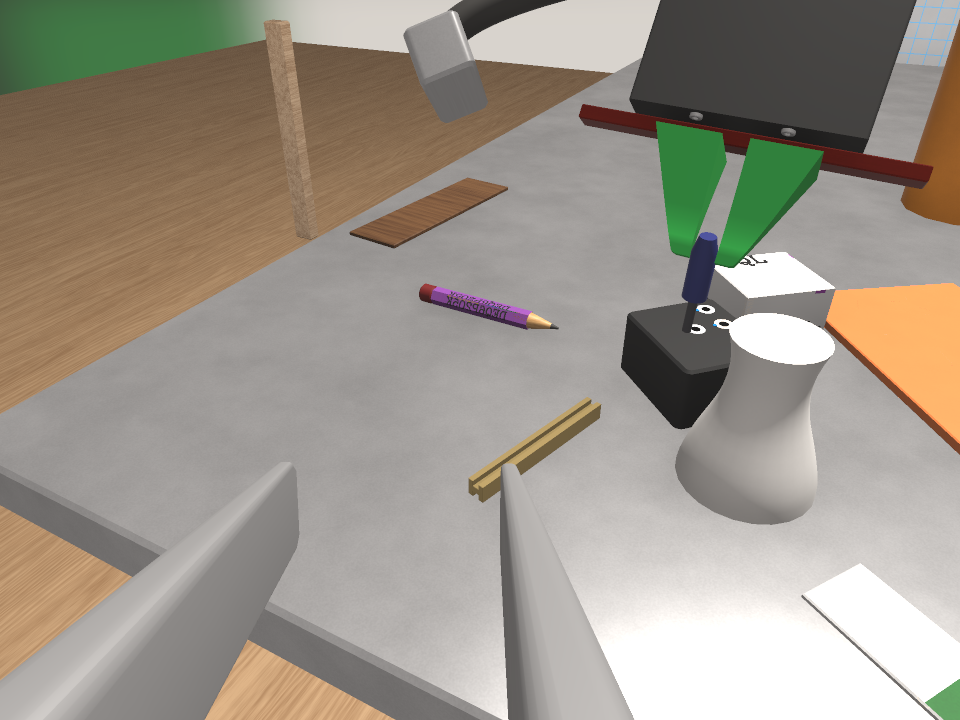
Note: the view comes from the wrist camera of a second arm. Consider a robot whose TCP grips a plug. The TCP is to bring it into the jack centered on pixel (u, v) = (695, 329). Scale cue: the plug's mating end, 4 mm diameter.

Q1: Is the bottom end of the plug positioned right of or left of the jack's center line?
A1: left
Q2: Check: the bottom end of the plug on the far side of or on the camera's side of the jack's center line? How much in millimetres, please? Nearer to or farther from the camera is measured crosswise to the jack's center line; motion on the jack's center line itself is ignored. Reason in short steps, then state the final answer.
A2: Tip at (686, 331), jack at (695, 329)
Gap along the axis ≈ 11.3 mm
Pushed straight in, it lands at (682, 353)
Its miss has a component of 26.0 px towards the camera
Scale that way ≈ 1.1 px/mm
Offset = 26.0 / 1.1 = 23.6 mm
Answer: camera's side, 23.6 mm
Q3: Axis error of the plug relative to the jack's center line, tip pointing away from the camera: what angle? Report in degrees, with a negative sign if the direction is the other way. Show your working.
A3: If it were straight, the plug would be seen about 61° from end-on
It's seen about 56° from end-on
Its tail end leans 61 - 56 = 5° towards the camera, so its tip points away from the camera
Answer: +5
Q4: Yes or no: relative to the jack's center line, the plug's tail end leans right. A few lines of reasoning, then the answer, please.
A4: Tip at (686, 331)
30 mm back along its center line: (700, 272)
If it were straight, that would be at (697, 268)
The difference has a component of 2.9 px right
At about 2.53 px/mm, that's 2.9 / 2.53 = 1.1 mm
Its tail end leans asin(1.1 / 30) = 2° that way, so its tip points left
Answer: yes
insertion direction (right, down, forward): [0.00, 0.84, 0.55]
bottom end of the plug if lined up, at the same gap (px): (699, 307)
